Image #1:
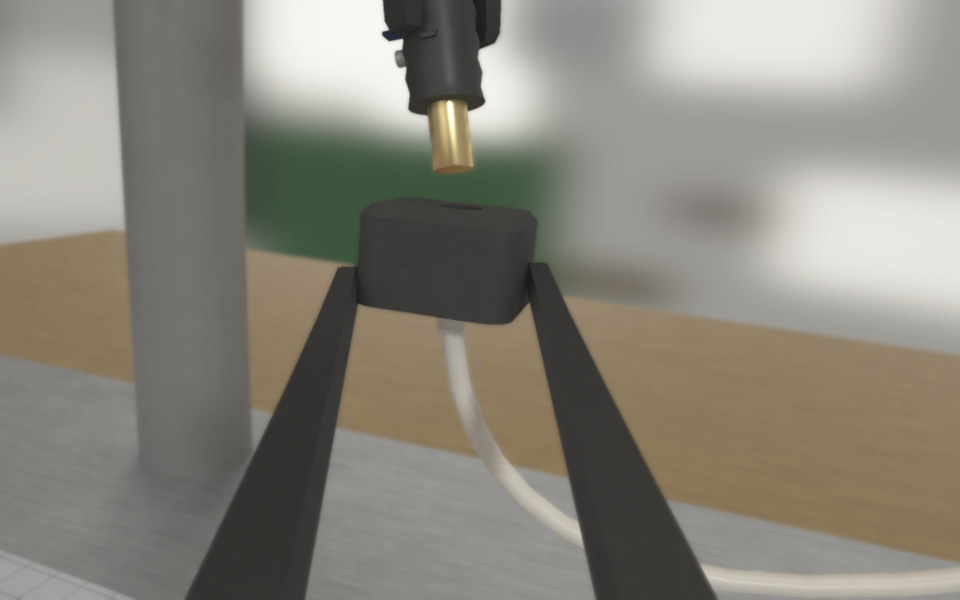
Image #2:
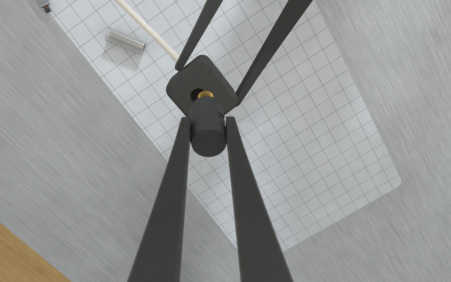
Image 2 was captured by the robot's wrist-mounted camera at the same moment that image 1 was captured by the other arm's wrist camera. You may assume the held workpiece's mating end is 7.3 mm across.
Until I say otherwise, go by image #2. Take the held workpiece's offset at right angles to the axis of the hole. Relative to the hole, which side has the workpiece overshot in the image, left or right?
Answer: Right
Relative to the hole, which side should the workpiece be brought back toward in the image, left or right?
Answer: Left
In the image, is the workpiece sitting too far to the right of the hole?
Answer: Yes
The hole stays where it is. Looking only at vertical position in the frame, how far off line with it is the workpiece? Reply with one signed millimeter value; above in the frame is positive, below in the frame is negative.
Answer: +1.3 mm
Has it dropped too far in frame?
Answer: No
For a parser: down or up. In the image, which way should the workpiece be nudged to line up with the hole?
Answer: down
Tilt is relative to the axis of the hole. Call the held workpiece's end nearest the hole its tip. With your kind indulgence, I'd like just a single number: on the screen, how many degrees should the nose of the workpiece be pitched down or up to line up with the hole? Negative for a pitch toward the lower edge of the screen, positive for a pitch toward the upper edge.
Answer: -16.1°
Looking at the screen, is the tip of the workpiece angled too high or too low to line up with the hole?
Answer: Too high
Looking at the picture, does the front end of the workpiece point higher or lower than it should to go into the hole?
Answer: higher
